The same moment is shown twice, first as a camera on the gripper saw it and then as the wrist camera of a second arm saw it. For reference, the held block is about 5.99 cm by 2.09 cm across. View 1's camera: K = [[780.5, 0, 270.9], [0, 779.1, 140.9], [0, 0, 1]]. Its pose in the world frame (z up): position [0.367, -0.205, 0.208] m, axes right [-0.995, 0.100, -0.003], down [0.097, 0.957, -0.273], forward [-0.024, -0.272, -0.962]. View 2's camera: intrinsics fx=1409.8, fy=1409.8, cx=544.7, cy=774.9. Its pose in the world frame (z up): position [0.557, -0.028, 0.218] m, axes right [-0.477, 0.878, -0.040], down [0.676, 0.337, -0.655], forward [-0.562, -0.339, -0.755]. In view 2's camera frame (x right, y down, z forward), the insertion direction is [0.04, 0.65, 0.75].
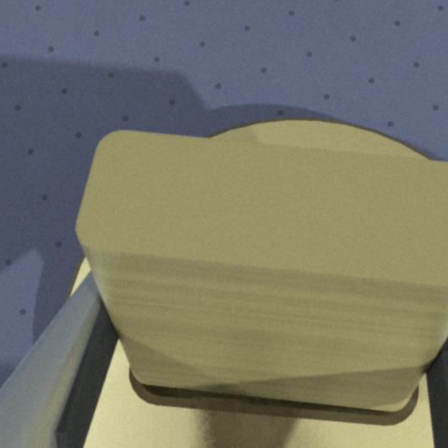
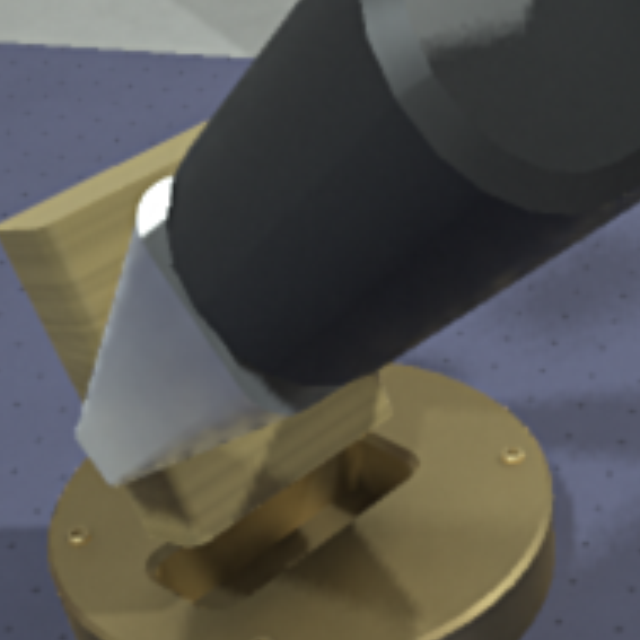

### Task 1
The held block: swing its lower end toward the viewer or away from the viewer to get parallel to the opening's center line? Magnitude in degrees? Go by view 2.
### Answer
Away, 15°
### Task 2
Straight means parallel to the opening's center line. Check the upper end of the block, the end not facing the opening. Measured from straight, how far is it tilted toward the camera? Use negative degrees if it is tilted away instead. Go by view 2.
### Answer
-15°
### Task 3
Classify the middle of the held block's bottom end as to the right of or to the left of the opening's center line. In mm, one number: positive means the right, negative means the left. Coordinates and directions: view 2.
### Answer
-0.6
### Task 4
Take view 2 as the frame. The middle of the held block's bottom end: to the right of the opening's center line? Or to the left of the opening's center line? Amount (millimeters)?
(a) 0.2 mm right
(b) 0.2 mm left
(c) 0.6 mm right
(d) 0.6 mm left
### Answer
d
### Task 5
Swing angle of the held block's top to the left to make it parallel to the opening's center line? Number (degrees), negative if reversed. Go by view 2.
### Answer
-10
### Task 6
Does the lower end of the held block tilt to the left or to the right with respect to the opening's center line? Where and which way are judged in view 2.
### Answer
Right
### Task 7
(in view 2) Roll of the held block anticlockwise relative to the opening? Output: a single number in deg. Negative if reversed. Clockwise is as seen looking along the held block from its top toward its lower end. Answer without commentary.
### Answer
-1
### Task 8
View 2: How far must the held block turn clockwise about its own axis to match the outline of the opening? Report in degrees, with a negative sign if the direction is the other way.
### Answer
-1
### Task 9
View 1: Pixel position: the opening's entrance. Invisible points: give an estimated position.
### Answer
[275, 351]
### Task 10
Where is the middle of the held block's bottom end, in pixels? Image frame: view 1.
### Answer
[272, 350]
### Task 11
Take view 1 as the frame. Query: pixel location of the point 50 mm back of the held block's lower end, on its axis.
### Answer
[280, 250]
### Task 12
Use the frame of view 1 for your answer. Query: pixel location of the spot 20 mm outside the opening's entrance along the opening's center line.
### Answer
[275, 350]
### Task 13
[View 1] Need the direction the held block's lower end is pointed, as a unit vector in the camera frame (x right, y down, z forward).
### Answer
[-0.02, 0.55, 0.83]
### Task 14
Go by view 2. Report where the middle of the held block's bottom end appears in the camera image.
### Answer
[274, 471]
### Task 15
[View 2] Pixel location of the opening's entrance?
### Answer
[286, 512]
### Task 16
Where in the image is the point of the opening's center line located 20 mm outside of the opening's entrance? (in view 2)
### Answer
[269, 438]
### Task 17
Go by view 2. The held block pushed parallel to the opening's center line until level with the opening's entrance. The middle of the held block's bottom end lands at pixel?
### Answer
[283, 513]
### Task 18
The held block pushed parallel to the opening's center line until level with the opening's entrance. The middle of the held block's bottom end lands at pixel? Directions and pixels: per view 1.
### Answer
[272, 350]
